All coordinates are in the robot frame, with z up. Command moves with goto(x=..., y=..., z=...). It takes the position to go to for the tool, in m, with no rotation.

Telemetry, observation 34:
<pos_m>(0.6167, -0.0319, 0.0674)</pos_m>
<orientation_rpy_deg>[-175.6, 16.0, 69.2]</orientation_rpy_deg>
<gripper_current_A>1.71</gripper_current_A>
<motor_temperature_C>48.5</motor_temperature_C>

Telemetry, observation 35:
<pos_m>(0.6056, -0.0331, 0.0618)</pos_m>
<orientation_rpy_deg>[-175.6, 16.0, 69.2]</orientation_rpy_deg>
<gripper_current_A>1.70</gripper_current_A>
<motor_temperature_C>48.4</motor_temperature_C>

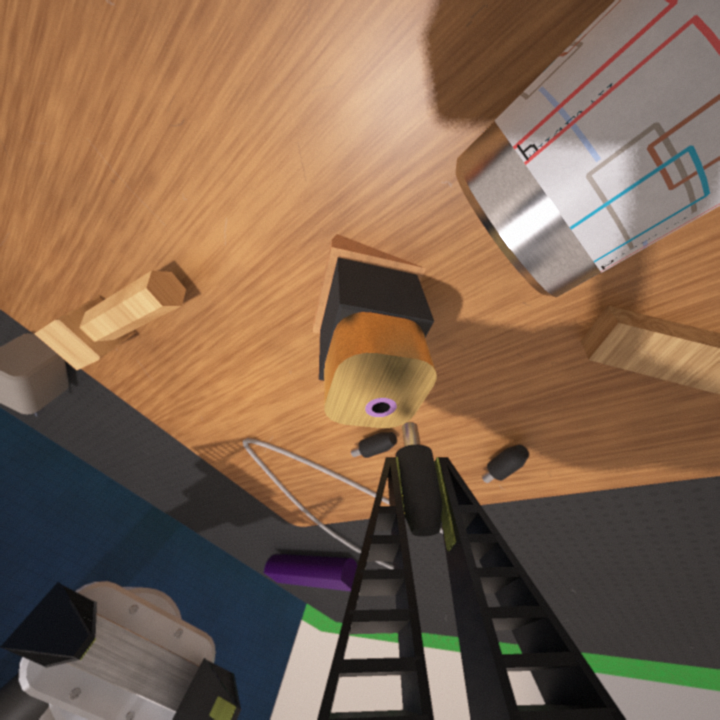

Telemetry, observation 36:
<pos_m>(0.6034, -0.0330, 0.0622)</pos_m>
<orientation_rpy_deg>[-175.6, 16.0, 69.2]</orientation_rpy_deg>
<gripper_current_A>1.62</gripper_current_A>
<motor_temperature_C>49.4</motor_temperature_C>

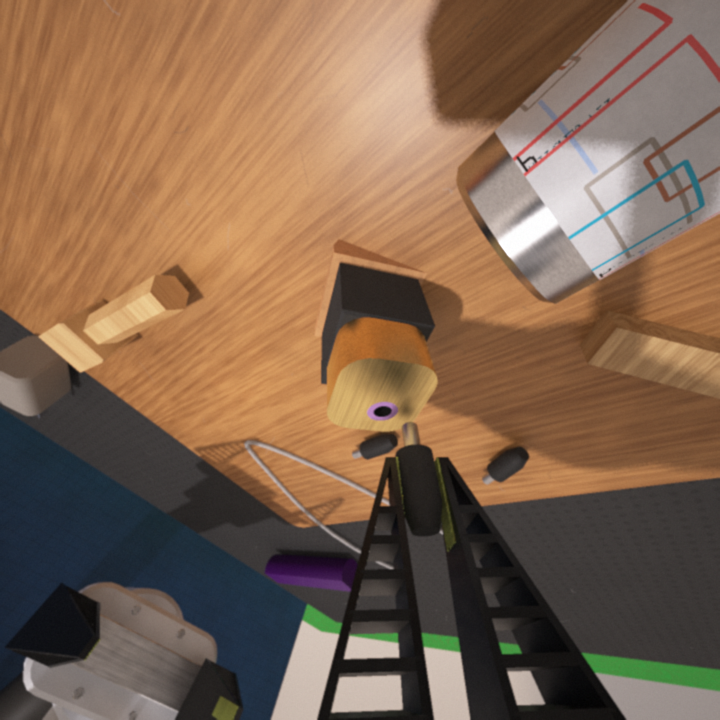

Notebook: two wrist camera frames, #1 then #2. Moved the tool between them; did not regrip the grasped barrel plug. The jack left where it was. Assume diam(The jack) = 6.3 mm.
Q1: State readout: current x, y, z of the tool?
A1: (0.6034, -0.0330, 0.0622)
